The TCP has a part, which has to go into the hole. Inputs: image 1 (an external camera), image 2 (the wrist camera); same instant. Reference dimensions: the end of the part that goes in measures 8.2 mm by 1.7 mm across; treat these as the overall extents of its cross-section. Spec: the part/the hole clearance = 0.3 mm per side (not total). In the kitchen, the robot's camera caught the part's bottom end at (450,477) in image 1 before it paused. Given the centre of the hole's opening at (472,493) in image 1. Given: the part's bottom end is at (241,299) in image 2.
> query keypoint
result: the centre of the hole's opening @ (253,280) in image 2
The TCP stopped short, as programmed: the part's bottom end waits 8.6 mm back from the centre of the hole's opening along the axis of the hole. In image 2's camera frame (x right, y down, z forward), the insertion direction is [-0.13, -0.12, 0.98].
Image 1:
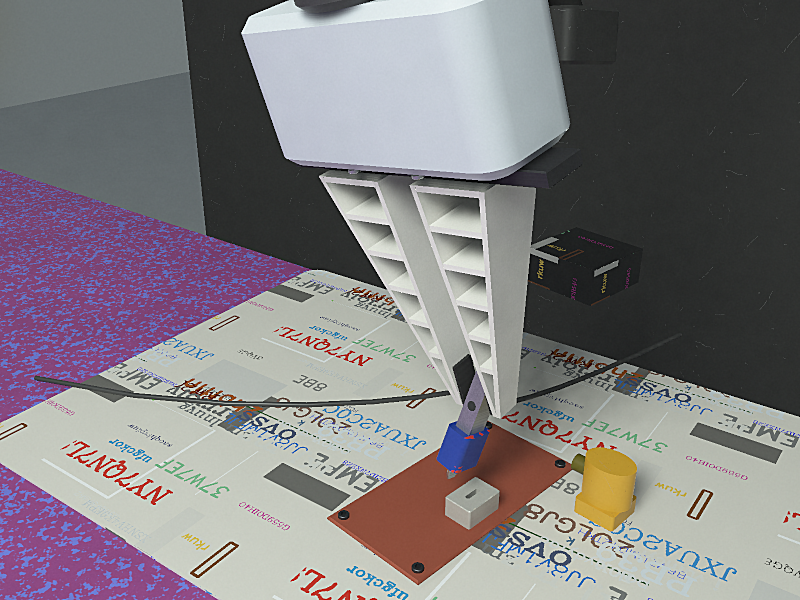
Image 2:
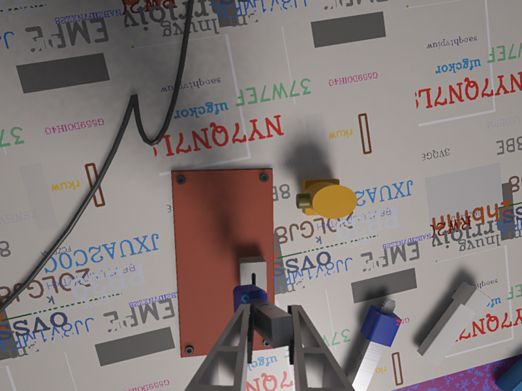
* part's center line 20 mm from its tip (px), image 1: (464,441)
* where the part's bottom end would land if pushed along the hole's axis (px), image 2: (240,292)
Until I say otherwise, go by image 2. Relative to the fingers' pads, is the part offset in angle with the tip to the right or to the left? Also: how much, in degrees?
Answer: 19 degrees left
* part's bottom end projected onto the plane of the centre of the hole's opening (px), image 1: (450,492)
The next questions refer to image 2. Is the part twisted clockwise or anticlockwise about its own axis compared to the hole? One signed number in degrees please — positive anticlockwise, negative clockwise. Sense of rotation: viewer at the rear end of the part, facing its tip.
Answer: 0
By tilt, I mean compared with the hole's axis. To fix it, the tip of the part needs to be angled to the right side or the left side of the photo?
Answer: It needs to be angled to the right side.
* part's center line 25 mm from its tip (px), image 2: (254,309)
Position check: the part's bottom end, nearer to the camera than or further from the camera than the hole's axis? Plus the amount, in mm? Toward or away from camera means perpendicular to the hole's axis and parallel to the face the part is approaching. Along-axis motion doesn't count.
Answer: 5.2 mm further
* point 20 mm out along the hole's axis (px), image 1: (474,457)
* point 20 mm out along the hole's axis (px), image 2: (258,294)
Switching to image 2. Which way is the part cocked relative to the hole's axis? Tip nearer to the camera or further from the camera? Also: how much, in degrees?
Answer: 11 degrees further
